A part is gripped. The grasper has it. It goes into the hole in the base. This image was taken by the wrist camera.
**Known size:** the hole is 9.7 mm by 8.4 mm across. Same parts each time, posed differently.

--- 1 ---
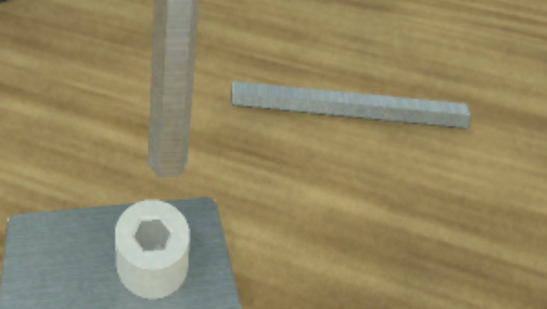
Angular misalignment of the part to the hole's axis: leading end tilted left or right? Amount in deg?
Left, 2°
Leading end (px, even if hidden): (167, 165)

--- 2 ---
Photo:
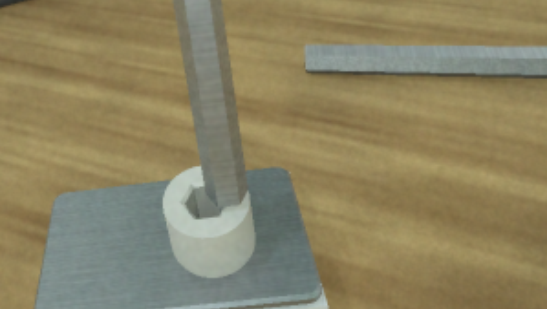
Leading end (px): (227, 194)

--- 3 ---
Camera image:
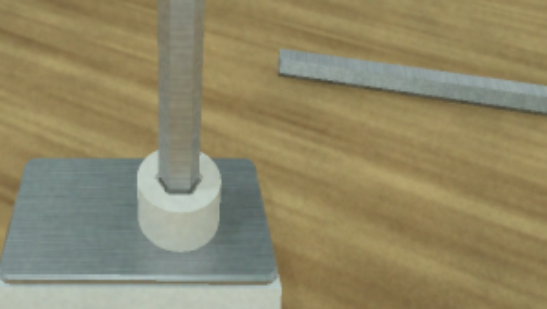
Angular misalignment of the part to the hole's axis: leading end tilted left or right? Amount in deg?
0°
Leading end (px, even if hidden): (178, 176)

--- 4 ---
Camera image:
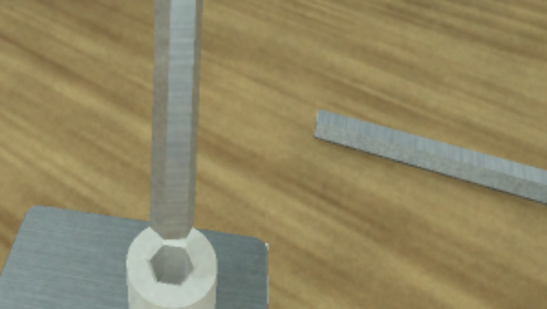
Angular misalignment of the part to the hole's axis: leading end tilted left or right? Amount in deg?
Left, 2°
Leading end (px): (171, 227)

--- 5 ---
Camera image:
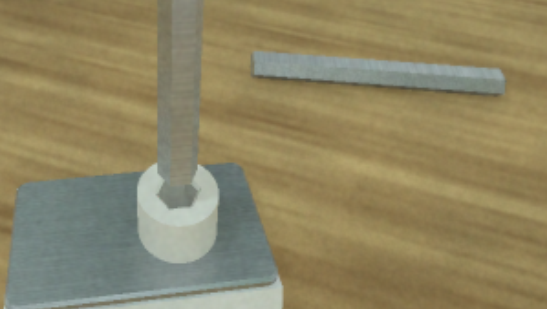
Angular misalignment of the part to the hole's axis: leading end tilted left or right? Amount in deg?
0°
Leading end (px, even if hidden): (177, 173)

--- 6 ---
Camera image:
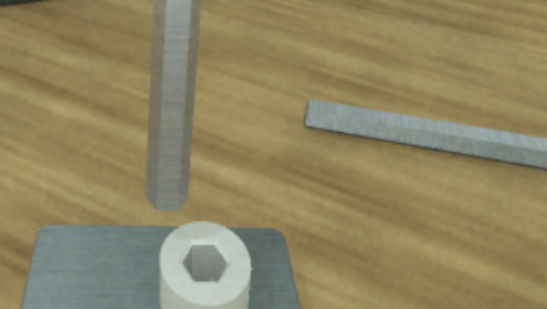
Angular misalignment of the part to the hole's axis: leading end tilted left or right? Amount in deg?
Left, 2°
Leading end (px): (166, 198)

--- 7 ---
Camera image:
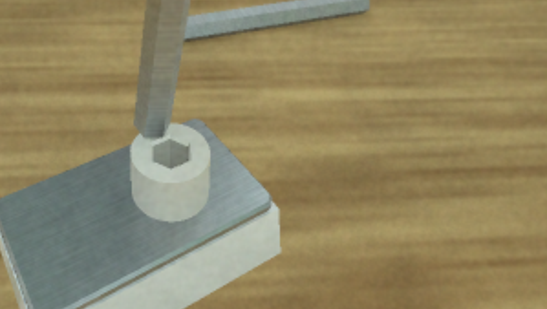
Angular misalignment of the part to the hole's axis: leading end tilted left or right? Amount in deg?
Left, 5°
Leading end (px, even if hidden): (151, 125)

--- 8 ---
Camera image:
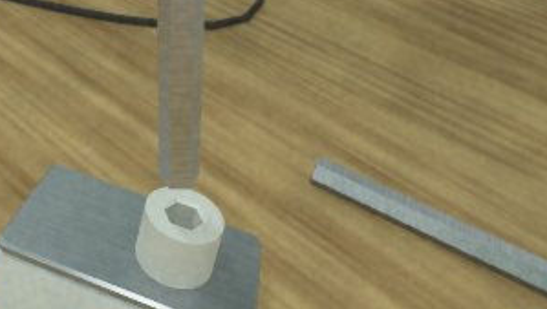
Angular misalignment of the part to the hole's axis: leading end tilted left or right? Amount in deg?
Right, 9°
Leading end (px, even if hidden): (178, 176)
